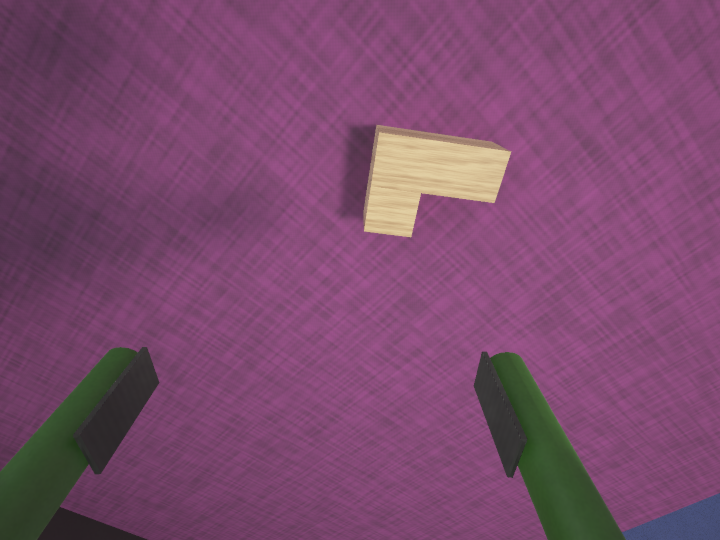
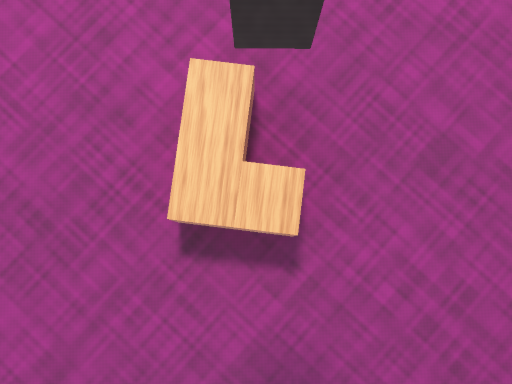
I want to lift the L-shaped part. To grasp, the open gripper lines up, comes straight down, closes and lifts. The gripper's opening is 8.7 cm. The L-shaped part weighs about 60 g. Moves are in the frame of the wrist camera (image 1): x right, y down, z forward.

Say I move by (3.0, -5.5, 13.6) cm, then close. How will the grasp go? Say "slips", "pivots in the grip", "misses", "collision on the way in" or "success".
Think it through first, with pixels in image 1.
Open fingertips: (321, 224) and (454, 226)
Their height above the table: 2.0 cm
Way in: clear.
The fingers overlap it by 1.3 cm from their tips.
Width at the pads: 2.9 cm
Once gripped, the pads press on it head-on.
Weight: about 60 g
Center of mass: (421, 174), 3.7 cm horizontally from the middle of where it's gripped
The pads can hold that.
Answer: success

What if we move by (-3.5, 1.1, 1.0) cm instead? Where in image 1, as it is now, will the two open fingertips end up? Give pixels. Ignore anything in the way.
(55, 394) and (349, 398)

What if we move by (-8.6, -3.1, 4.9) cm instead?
(11, 255) and (227, 259)

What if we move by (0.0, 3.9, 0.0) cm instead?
(154, 508) and (477, 510)
